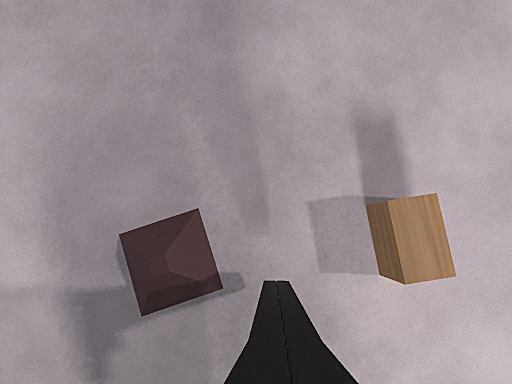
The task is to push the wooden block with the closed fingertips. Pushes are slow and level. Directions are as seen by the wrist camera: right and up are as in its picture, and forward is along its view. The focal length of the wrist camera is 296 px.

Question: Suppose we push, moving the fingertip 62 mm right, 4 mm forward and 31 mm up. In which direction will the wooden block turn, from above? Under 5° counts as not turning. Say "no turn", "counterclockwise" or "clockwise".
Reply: clockwise

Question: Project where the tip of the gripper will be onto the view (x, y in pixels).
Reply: [398, 225]

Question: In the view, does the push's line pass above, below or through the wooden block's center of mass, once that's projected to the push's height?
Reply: Above it
